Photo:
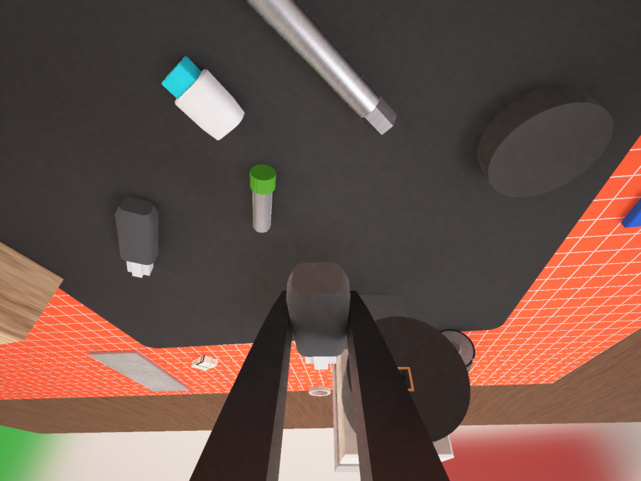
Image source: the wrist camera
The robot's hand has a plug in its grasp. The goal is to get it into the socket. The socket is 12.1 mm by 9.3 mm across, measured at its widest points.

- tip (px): x=321, y=355
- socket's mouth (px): x=393, y=378
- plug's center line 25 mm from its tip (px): x=319, y=327
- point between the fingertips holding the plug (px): x=319, y=302
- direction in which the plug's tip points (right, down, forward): [0.02, 0.64, 0.77]
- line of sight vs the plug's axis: 20°
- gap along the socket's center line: 2 mm
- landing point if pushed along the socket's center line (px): x=321, y=357
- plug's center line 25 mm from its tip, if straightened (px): x=321, y=327
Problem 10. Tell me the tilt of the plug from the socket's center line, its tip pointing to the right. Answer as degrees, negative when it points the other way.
1
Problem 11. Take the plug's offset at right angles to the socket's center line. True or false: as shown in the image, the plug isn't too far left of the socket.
False
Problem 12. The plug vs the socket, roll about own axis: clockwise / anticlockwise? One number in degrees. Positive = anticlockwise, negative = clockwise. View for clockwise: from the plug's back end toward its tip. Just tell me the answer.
0
